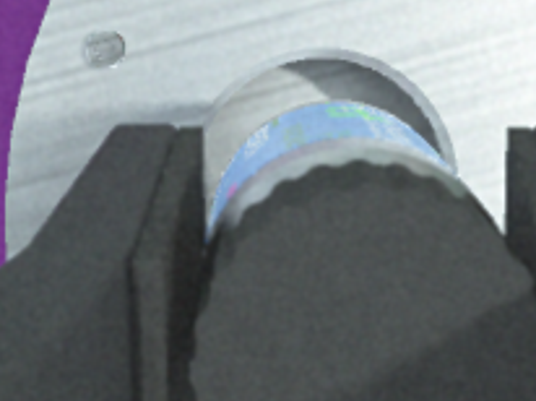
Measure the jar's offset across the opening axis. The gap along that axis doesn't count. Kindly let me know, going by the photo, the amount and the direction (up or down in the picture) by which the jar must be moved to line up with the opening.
Up, 1.4 mm
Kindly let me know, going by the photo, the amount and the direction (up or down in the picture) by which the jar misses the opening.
Down, 1.4 mm
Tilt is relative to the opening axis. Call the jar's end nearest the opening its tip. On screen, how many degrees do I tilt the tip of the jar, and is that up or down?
3.8°, down
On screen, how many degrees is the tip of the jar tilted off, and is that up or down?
3.8°, up
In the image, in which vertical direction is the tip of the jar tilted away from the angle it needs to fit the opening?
Up
